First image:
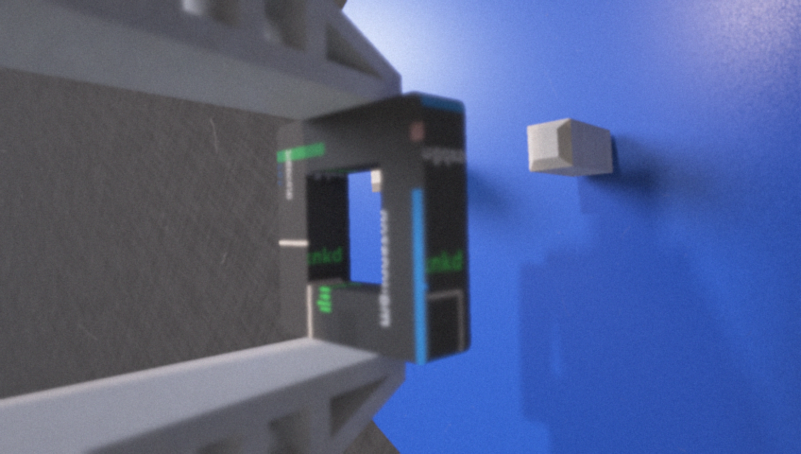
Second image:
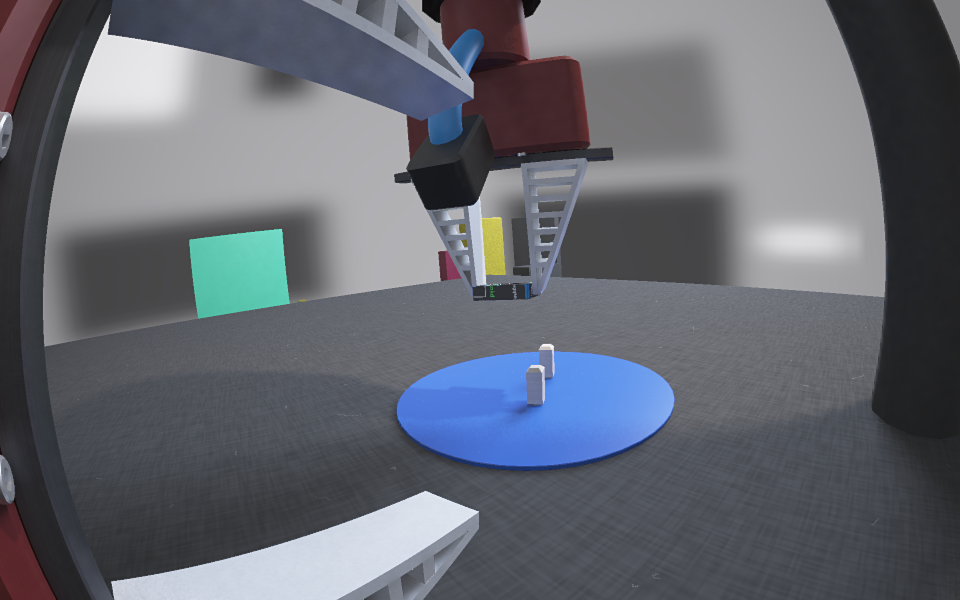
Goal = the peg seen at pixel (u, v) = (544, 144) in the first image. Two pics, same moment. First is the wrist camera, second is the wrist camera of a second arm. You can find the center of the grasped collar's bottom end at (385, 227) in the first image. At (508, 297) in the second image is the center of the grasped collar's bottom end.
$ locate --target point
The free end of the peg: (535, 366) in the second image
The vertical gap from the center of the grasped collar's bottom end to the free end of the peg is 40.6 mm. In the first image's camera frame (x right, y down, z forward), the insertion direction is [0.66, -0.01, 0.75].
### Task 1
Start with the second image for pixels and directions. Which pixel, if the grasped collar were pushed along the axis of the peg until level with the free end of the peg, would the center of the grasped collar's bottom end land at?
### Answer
(511, 363)
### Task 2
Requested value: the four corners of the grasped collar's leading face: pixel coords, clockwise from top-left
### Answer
(472, 300), (490, 296), (540, 294), (528, 299)
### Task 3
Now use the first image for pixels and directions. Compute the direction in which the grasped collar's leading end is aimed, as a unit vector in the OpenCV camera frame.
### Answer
[0.72, -0.02, 0.70]
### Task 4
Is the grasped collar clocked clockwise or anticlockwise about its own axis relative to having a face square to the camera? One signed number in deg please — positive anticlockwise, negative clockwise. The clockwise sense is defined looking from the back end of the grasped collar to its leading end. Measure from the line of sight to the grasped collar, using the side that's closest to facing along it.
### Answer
-1
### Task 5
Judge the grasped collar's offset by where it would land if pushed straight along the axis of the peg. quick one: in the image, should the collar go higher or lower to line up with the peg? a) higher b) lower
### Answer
a
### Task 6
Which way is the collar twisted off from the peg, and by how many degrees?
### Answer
Clockwise, 2°
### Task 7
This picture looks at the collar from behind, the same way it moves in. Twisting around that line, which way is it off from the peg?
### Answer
Clockwise.
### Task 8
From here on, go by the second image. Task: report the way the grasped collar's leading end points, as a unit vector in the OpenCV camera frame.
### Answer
[0.06, 1.00, 0.07]
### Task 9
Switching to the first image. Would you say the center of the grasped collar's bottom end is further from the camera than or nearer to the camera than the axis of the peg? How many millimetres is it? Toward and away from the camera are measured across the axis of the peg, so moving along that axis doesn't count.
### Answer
further, 3 mm
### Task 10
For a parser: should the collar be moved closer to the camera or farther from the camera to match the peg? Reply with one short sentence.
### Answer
It should be moved closer to the camera.
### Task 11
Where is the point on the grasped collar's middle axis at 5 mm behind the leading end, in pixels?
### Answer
(359, 227)
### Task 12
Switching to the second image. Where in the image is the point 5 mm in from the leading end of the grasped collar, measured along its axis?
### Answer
(507, 289)
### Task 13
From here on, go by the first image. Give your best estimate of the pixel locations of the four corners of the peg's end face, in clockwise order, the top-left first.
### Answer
(531, 133), (556, 128), (558, 156), (533, 160)
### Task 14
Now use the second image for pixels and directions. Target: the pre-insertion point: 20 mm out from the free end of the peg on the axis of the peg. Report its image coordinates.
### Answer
(533, 333)
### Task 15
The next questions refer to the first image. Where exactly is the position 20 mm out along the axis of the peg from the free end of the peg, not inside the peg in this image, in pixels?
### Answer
(489, 133)
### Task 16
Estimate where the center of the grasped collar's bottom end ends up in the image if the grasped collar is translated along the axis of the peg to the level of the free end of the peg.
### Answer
(522, 223)
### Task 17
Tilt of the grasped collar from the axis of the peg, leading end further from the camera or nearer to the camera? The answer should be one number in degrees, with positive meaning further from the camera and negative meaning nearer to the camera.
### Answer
-4
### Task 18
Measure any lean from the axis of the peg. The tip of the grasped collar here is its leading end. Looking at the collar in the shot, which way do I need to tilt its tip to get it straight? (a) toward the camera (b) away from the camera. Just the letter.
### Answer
b
